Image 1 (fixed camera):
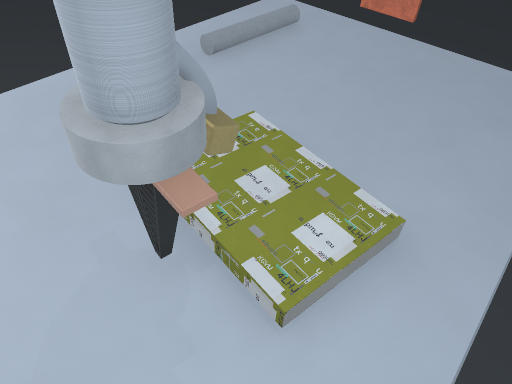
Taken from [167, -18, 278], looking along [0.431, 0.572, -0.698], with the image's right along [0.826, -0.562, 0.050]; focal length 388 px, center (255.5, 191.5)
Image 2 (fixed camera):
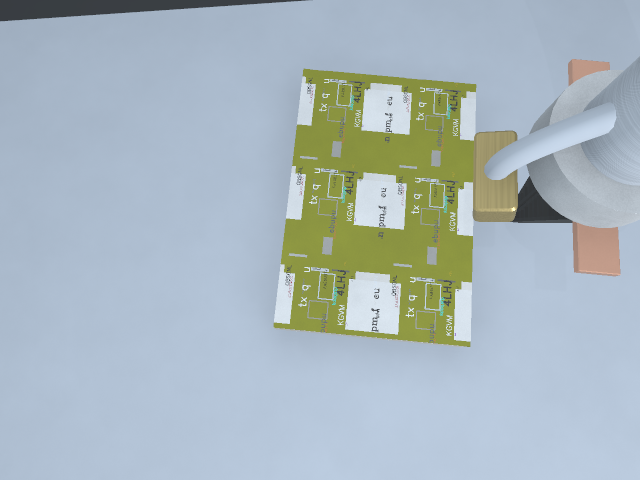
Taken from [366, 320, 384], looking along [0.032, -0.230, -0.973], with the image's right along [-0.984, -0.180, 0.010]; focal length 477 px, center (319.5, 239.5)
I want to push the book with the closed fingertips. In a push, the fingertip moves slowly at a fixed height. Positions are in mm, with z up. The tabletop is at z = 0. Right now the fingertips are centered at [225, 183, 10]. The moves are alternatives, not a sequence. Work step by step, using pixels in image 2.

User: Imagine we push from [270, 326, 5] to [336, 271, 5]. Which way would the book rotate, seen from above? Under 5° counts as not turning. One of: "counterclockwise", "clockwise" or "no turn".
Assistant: Center of mass: [379, 202]
Path: [437, 384] to [363, 298]
Looking along the push, its line passes 60 mm left of the center of mass.
Pushing on the left turns it clockwise.
Answer: clockwise

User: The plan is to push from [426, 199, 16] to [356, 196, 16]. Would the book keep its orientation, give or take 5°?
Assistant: Center of mass: [379, 202]
Path: [270, 189] to [354, 201]
Looking along the push, its line passes 3 mm right of the center of mass.
That leaves almost no lever to turn it.
Answer: Yes
